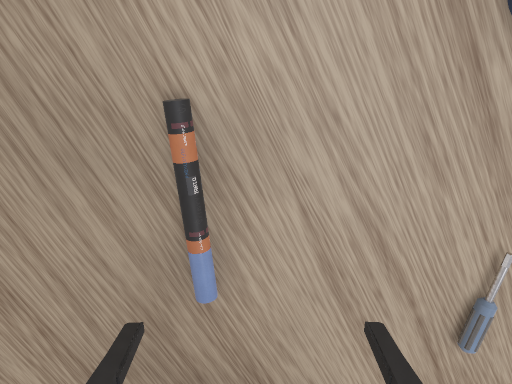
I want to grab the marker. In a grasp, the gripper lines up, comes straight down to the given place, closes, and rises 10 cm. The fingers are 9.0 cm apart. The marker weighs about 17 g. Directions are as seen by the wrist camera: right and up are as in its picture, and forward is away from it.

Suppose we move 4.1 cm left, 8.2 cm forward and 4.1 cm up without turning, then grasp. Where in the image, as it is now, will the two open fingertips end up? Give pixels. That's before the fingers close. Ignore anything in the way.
(122, 213) and (261, 213)

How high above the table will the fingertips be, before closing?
1.4 cm

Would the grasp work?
No

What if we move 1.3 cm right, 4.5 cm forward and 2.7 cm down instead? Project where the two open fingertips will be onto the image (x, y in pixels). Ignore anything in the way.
(194, 343) and (360, 342)

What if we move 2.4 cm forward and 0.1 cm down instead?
(160, 308) and (348, 308)
